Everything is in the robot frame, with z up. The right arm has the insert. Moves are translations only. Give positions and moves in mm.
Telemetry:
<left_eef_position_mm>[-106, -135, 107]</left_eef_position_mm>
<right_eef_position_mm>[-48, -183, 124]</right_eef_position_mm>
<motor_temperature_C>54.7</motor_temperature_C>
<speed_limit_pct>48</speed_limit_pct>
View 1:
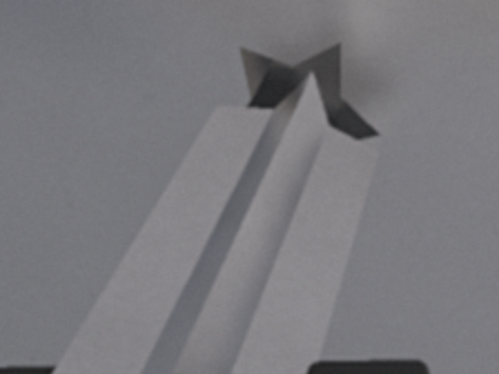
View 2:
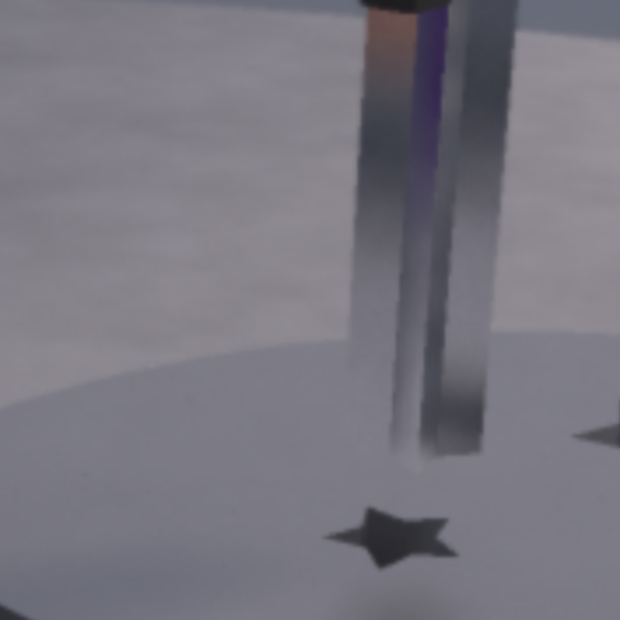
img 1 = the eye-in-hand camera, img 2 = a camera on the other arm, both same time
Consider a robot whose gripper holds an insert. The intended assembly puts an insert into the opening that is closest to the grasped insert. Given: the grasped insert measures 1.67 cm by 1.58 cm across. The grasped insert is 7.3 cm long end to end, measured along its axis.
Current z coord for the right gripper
124 mm
